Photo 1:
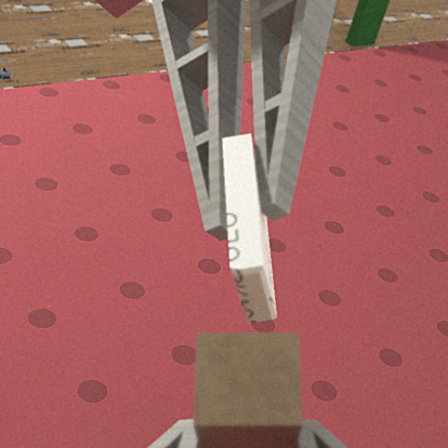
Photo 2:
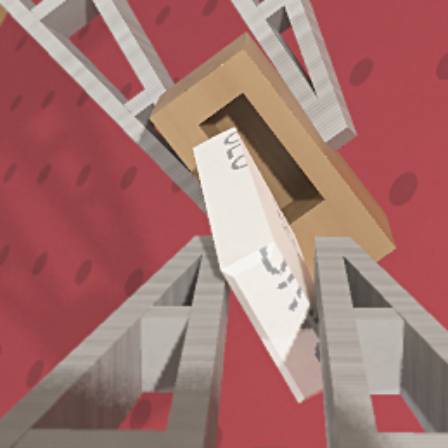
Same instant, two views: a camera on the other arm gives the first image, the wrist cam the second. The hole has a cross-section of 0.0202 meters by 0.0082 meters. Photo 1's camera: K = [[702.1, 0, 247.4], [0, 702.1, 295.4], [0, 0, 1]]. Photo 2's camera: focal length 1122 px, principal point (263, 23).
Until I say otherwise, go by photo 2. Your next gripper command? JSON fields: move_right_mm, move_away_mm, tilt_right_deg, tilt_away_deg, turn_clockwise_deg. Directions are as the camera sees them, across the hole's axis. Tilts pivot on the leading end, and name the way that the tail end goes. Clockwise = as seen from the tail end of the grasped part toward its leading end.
{"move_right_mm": 2.3, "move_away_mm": -0.4, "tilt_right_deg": -9, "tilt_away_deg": -5, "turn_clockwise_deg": -10}

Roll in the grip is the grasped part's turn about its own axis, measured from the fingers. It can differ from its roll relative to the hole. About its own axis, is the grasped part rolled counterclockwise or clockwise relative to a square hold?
Counterclockwise
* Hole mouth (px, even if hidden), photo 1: (244, 362)
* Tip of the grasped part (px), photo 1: (255, 299)
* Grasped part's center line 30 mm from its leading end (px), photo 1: (245, 187)
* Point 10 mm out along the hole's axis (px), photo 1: (244, 314)
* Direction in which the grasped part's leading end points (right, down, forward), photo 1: [0.06, 0.82, -0.57]
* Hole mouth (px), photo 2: (262, 162)
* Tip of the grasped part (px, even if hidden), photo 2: (243, 189)
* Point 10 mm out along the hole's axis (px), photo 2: (261, 182)
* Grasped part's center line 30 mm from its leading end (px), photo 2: (277, 294)
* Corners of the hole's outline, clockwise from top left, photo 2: (198, 125), (242, 92), (325, 199), (280, 231)
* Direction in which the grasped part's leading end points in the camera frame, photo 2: [-0.14, -0.24, 0.96]
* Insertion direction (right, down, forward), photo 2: [0.01, -0.15, 0.99]
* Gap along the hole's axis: 12.8 mm
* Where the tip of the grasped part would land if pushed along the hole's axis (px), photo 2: (246, 164)
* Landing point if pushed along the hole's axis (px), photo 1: (255, 360)

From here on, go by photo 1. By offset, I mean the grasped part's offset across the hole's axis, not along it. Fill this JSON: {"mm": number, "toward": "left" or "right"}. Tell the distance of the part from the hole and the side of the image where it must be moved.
{"mm": 2.0, "toward": "left"}

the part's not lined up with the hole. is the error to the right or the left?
to the right
